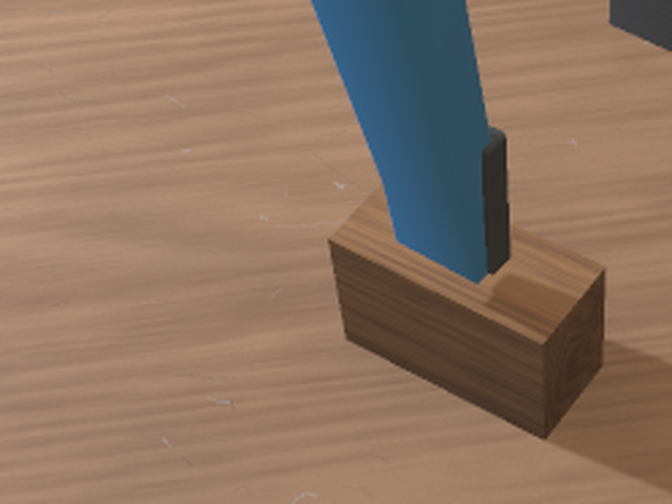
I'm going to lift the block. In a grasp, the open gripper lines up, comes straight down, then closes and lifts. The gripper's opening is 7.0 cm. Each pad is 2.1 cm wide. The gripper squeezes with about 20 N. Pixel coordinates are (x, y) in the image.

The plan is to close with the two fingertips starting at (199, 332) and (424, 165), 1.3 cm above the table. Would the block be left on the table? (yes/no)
yes
